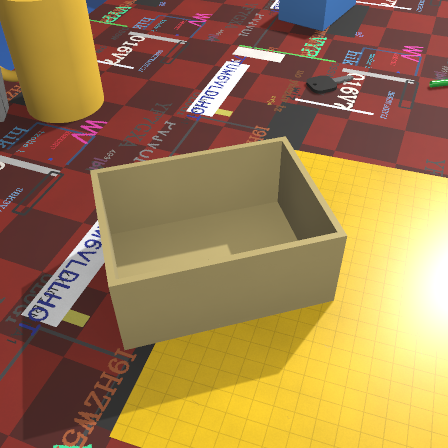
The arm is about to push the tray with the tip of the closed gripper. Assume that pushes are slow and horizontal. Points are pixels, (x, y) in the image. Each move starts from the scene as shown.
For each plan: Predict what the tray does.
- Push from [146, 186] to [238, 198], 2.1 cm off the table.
It slides, and turns clockwise by about 15° (seen from above).
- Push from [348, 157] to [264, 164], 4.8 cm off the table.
It slides, and turns counterclockwise by about 10° (seen from above).
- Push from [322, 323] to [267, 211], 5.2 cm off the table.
It slides, and turns counterclockwise by about 20° (seen from above).
